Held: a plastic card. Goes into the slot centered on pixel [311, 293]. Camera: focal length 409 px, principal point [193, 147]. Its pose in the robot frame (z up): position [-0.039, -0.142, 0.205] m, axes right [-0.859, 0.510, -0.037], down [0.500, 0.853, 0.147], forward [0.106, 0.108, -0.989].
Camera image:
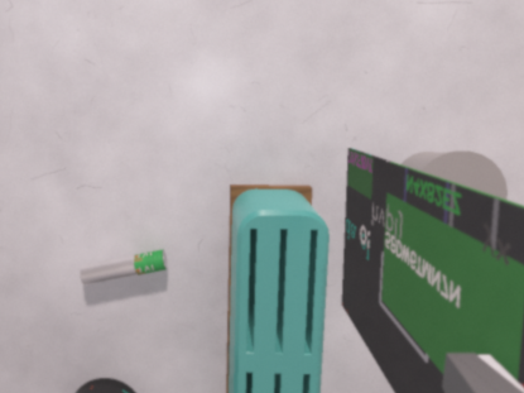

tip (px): [345, 227]
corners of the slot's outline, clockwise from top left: [310, 230], [317, 230], [311, 354], [304, 354]
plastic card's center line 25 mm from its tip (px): [373, 254]
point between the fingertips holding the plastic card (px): [491, 370]
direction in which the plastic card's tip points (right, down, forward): [0.07, -0.11, 0.99]
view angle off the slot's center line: 31 degrees
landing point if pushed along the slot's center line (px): [321, 202]
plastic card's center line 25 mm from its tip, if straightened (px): [375, 258]
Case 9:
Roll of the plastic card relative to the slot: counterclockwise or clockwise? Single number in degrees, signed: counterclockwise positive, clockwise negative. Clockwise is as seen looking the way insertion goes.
0
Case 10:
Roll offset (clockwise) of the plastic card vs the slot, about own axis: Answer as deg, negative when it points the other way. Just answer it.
0
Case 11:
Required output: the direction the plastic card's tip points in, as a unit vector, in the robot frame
[0.00, 0.05, -1.00]
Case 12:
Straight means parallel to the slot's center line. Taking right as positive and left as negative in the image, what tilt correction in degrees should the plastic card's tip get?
-2°
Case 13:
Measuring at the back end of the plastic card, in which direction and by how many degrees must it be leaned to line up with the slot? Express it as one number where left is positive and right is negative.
-2°
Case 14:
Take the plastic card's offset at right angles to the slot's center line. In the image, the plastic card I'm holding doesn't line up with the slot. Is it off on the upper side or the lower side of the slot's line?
upper
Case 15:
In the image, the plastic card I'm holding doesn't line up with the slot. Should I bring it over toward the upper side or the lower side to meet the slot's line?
lower
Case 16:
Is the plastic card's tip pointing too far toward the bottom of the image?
Yes
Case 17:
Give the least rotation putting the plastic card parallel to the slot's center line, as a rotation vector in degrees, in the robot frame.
[-3, 0, 0]
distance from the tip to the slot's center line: 0.0396 m
